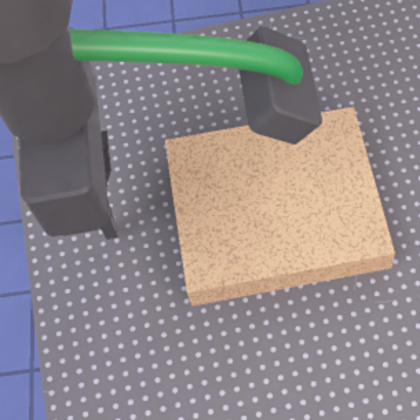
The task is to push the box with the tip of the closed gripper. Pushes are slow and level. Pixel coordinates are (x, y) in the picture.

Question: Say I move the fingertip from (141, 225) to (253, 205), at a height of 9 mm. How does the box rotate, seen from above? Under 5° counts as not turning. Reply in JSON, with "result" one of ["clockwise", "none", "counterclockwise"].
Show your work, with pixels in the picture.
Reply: In the picture, it goes mostly right.
The center of mass is at (275, 202).
The push's line passes through the center of mass.
Pushing right, through the center of mass, slides it with almost no turn.
Answer: {"result": "none"}
